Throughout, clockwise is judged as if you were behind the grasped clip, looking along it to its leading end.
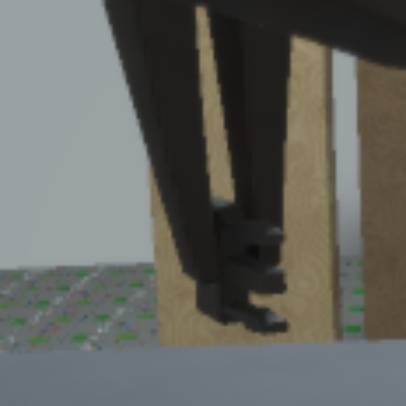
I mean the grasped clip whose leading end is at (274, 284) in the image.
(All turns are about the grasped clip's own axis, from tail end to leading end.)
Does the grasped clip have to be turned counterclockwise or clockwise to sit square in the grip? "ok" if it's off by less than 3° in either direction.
Clockwise
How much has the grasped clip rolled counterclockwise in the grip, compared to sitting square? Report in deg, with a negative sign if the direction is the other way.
6
